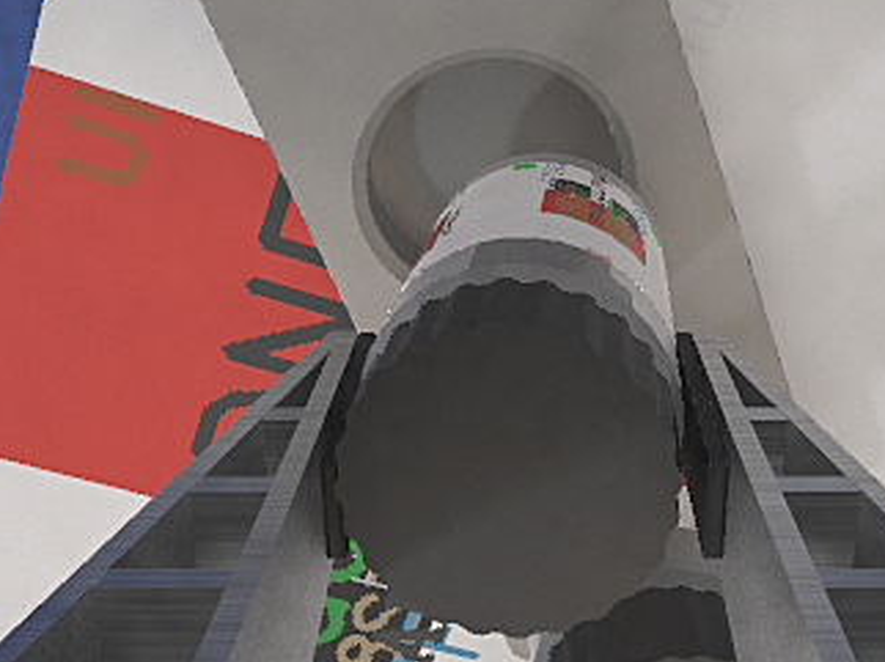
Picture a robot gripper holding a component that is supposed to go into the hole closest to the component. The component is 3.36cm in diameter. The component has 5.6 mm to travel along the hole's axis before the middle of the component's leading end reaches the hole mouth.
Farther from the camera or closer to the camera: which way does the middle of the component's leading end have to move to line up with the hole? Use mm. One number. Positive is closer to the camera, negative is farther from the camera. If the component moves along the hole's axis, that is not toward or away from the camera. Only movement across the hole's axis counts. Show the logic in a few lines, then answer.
Leading end at (547, 262), hole at (495, 186)
Gap along the axis ≈ 5.6 mm
Pushed straight in, it lands at (543, 246)
Its miss has a component of 66.5 px farther from the camera
Scale that way ≈ 6.19 px/mm
Offset = 66.5 / 6.19 = 10.7 mm
Answer: 10.7

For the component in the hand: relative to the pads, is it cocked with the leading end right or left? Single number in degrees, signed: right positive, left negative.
4

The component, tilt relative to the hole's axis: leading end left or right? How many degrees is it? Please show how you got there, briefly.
Leading end at (547, 262)
50 mm back along its center line: (520, 410)
If it were straight, that would be at (587, 466)
The difference has a component of 57.3 px left
At about 9.52 px/mm, that's 57.3 / 9.52 = 6.0 mm
Its back end leans asin(6.0 / 50) = 7° that way, so its leading end points right
Answer: 7° right

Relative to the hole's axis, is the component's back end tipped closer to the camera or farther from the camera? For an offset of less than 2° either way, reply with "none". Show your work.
If it were straight, the component would be seen about 26° from end-on
It's seen about 18° from end-on
Its back end leans 26 - 18 = 8° closer to the camera, so its leading end points farther from the camera
Answer: closer

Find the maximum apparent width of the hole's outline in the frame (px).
258

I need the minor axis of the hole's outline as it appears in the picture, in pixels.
238

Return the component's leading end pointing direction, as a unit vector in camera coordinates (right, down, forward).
[0.07, -0.26, 0.96]

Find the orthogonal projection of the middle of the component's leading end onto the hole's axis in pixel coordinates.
(497, 201)
